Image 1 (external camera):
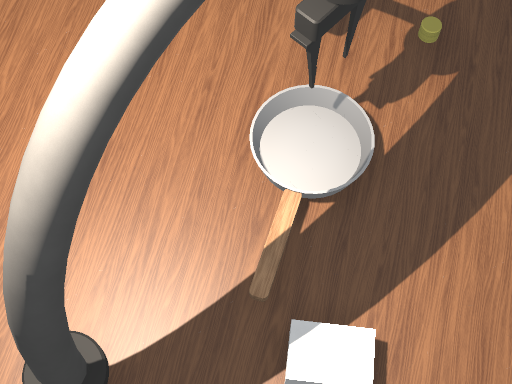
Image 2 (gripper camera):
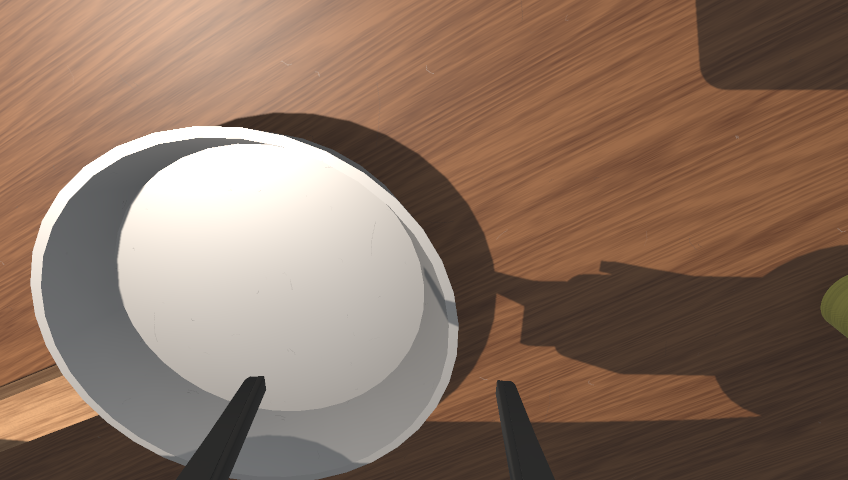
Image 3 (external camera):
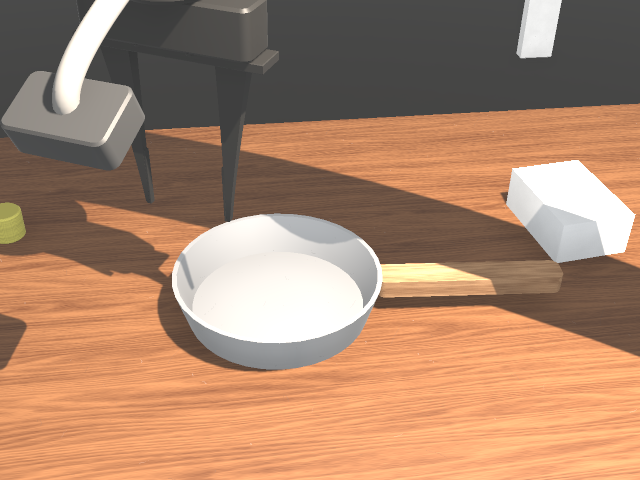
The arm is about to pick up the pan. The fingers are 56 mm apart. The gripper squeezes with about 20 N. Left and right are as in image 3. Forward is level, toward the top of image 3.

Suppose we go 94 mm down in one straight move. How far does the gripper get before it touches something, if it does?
About 85 mm
